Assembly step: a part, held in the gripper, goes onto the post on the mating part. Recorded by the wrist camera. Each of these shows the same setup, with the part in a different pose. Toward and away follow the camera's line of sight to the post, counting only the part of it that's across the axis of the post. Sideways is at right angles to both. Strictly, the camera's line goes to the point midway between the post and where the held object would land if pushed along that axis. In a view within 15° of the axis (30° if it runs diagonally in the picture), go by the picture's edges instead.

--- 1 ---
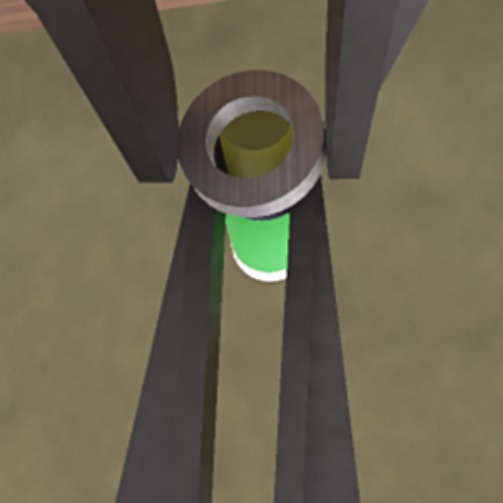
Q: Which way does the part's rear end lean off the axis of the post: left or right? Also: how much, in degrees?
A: left, 9°
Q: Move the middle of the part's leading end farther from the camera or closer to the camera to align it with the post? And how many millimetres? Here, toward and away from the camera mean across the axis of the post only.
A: farther, 9 mm
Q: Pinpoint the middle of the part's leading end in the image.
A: (255, 149)
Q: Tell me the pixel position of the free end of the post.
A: (254, 115)
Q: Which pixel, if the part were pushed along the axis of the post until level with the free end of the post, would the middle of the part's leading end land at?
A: (257, 162)

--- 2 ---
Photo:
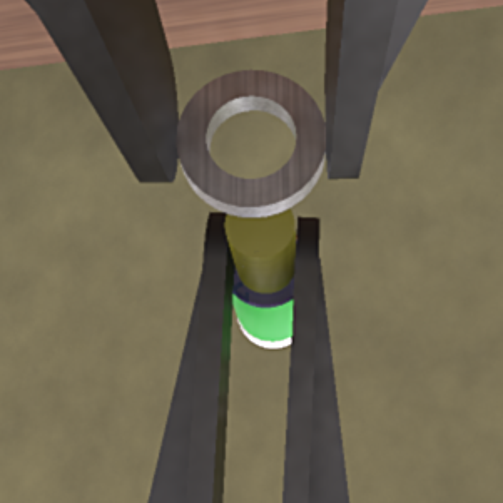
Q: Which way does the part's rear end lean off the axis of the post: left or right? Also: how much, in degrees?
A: 0°
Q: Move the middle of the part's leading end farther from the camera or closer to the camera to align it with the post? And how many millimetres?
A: closer, 6 mm
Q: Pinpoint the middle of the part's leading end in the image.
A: (253, 149)
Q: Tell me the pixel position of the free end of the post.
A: (260, 224)
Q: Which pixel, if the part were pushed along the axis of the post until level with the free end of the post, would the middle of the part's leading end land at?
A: (259, 196)

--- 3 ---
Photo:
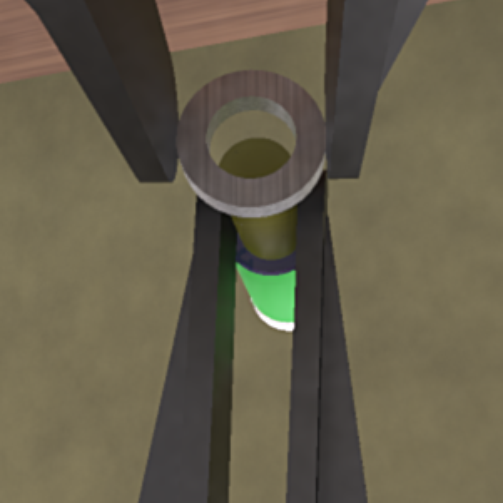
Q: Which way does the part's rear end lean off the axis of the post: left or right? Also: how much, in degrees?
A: right, 3°
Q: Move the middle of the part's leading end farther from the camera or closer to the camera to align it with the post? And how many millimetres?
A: closer, 3 mm
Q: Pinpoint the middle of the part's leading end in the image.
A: (253, 149)
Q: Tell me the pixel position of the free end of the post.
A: (255, 172)
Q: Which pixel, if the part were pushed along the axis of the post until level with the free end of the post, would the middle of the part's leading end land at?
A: (255, 158)

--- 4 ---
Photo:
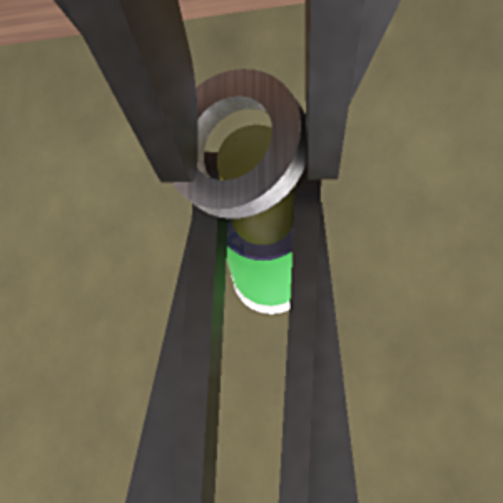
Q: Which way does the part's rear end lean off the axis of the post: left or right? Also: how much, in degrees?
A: left, 20°
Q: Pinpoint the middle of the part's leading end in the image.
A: (242, 149)
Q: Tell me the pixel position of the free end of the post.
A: (255, 160)
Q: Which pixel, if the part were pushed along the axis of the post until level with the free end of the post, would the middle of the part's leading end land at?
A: (244, 160)

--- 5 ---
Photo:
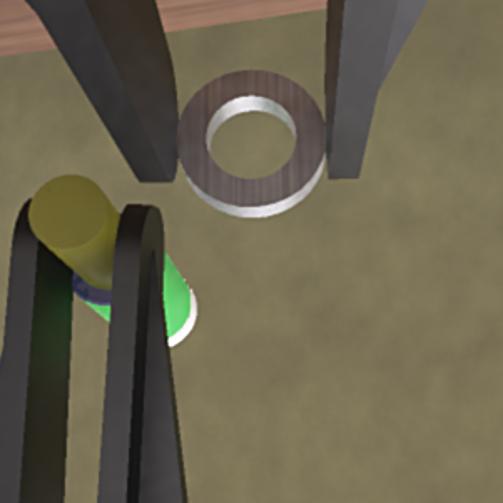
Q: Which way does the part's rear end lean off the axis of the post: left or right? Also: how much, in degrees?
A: right, 2°
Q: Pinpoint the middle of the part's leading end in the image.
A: (253, 149)
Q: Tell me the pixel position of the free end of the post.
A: (68, 211)
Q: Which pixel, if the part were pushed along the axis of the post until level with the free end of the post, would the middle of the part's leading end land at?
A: (254, 157)
